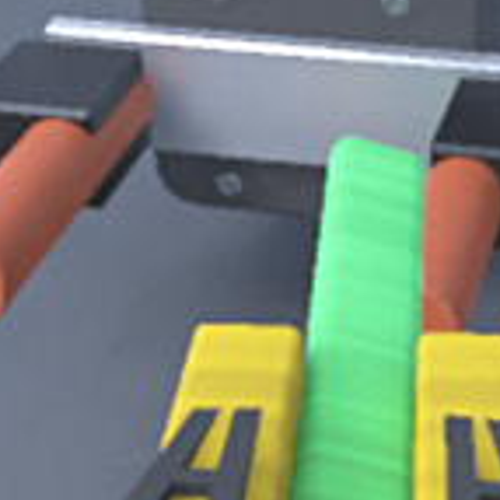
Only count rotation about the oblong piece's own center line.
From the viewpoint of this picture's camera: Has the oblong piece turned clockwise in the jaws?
Yes
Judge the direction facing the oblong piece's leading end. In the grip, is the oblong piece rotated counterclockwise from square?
Yes
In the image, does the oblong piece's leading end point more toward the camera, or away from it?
Away
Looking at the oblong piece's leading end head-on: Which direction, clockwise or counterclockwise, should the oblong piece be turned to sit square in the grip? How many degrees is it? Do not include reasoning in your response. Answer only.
Clockwise, 15°
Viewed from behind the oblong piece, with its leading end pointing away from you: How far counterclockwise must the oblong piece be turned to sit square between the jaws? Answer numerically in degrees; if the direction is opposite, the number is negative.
15
